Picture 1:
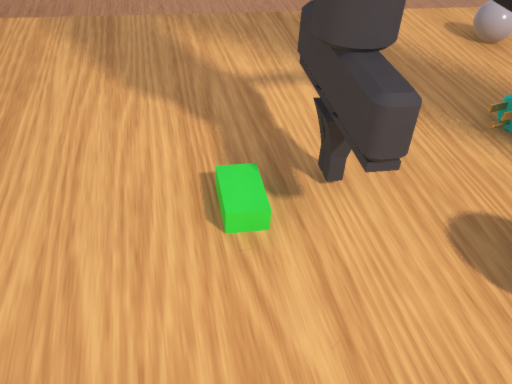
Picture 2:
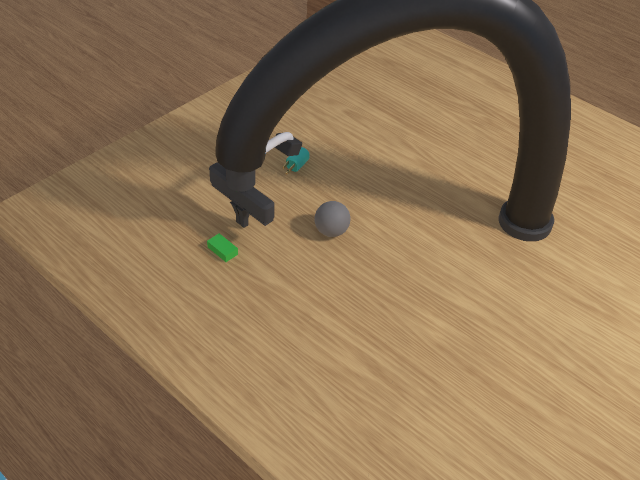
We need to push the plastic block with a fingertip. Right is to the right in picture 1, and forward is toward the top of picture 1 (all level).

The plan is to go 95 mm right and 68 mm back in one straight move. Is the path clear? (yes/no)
no
